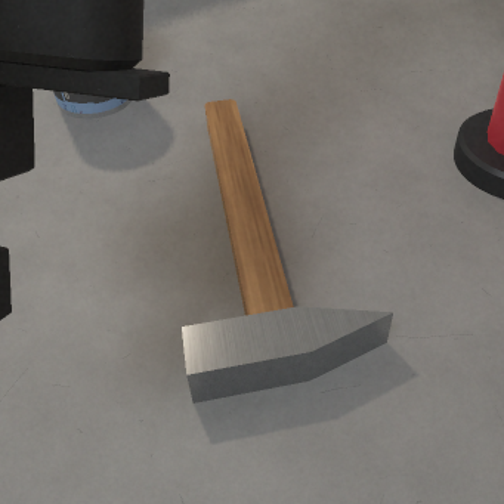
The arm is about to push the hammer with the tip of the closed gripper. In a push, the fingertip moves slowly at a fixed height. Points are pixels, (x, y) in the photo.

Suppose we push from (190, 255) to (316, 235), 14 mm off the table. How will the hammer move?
It slides, and turns clockwise by about 40° (seen from above).
